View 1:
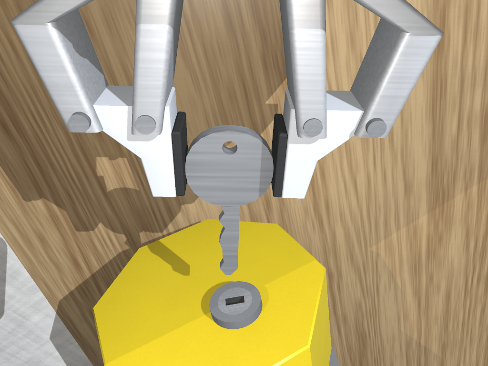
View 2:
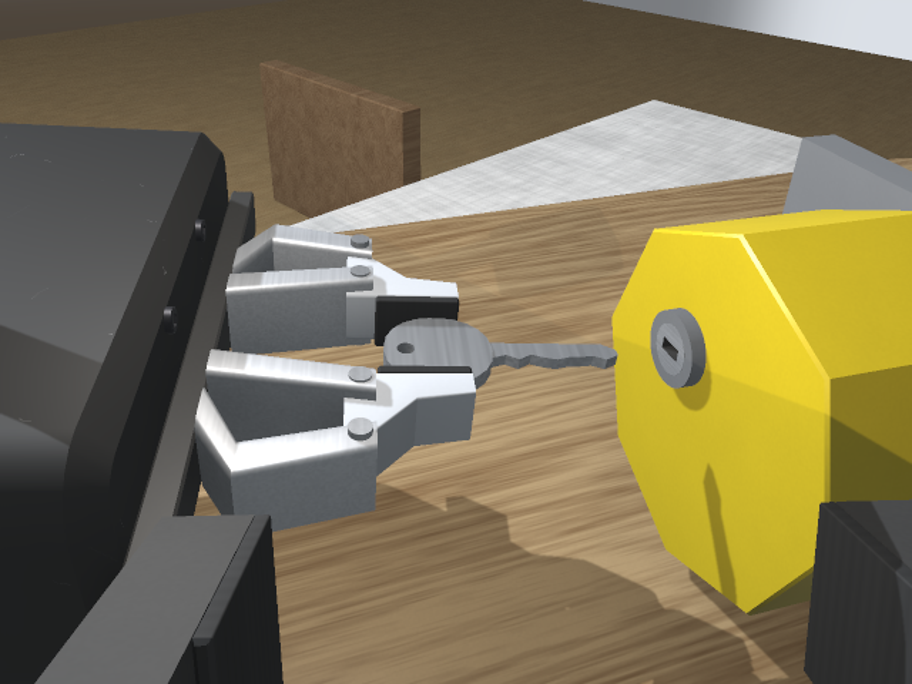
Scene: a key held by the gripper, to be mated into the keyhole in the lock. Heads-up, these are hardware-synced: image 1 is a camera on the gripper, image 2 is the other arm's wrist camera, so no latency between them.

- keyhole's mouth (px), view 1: [234, 300]
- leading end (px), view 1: [228, 271]
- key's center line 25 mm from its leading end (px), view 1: [228, 212]
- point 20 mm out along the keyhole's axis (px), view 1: [224, 258]
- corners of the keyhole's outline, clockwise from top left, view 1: [225, 298], [243, 295], [244, 302], [225, 305]
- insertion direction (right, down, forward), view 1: [0.16, 0.84, 0.51]
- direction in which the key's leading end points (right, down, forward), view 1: [-0.03, 0.83, 0.56]
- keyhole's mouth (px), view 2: [670, 349]
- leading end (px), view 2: [615, 357]
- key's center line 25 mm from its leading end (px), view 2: [507, 356]
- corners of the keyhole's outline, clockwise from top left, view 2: [664, 336], [678, 351], [676, 362], [662, 347]
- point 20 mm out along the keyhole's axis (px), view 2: [591, 361]
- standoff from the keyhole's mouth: 13.9 mm
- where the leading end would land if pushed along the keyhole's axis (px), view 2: [669, 348]
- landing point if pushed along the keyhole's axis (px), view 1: [235, 300]
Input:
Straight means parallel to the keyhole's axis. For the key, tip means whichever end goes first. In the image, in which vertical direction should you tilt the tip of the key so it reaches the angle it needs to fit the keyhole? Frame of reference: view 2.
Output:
Up
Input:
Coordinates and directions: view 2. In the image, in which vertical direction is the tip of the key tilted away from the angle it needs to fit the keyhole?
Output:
Down
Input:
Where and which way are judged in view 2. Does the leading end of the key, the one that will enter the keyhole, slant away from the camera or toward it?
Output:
toward
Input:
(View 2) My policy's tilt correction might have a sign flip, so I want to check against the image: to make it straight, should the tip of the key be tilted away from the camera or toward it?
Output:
The tip should be tilted away from the camera.
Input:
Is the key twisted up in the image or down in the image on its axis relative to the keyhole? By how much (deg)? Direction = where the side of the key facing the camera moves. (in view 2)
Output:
3.4 degrees down
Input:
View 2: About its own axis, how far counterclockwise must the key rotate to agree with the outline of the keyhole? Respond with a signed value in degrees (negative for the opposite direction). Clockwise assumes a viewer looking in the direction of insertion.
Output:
+3.4
